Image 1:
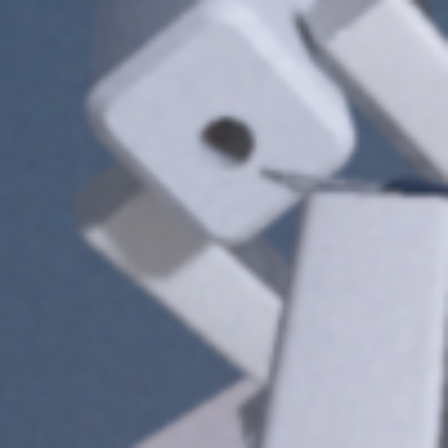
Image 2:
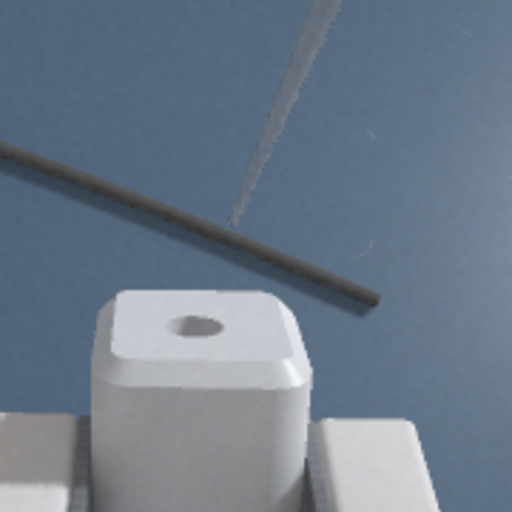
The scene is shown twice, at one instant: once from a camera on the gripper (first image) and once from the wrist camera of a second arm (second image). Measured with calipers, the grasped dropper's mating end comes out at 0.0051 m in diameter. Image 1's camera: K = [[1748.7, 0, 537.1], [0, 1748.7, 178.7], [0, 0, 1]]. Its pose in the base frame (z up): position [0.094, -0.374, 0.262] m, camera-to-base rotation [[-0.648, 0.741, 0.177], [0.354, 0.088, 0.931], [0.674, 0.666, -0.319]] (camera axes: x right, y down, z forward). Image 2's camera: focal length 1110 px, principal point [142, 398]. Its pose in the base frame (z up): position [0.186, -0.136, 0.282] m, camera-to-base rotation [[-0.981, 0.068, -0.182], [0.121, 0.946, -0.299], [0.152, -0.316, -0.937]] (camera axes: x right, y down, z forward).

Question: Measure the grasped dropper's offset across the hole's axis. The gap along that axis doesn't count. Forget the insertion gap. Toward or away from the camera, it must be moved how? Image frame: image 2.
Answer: Away from the camera
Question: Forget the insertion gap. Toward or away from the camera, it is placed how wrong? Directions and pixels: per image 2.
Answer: Too much toward the camera
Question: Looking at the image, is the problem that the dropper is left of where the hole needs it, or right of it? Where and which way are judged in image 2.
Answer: It's right of it.
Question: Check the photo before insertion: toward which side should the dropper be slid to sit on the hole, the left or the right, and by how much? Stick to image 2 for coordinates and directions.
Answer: The left, 4 mm
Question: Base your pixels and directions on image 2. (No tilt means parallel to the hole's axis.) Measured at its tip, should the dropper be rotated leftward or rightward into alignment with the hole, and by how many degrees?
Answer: Rightward, 20°
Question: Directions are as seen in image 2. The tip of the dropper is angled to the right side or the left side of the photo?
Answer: It is angled to the left side.
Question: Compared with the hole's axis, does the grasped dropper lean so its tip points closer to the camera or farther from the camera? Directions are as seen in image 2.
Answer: Closer
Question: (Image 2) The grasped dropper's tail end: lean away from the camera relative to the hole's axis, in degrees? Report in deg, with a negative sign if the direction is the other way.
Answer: 6
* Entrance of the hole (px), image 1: [226, 143]
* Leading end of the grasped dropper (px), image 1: [263, 172]
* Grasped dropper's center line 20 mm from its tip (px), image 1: [312, 187]
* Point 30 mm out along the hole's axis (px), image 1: [235, 243]
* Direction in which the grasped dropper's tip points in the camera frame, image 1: [-0.41, -0.09, 0.91]
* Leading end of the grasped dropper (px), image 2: [231, 224]
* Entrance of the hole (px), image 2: [193, 326]
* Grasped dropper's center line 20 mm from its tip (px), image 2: [305, 51]
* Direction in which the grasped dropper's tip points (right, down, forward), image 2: [-0.37, 0.88, 0.31]
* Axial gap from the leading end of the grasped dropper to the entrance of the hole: 13 mm
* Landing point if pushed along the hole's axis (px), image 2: [226, 331]
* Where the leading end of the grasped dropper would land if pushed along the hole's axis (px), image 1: [257, 133]
